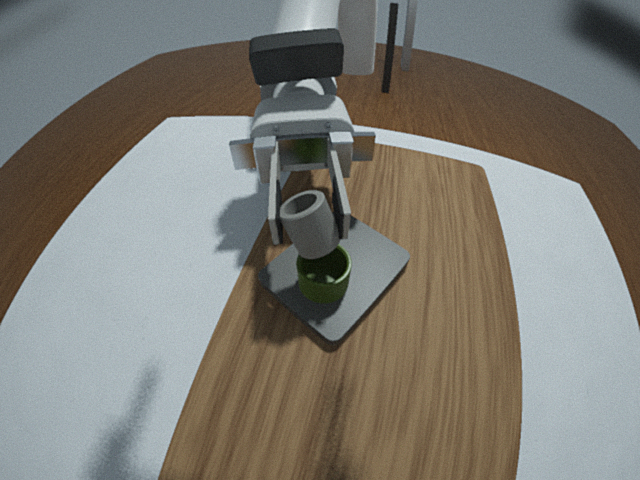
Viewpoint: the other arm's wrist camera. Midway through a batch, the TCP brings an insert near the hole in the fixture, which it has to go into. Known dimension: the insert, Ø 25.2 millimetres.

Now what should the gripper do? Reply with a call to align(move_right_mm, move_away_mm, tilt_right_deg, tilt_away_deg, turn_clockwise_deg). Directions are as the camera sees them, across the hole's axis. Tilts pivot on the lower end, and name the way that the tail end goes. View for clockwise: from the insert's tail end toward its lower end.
align(2.7, -4.0, 21, -13, 0)
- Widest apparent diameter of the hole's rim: 47 px
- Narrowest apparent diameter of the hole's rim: 38 px
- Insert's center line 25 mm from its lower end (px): [300, 205]
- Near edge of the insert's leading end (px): [317, 258]
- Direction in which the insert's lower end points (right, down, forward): [0.36, 0.74, 0.57]
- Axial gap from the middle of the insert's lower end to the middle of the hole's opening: 0.0126 m
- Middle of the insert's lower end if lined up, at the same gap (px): [324, 248]
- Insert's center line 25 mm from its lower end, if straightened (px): [318, 209]
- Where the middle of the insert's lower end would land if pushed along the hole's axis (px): [319, 256]
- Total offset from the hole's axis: 0.0048 m
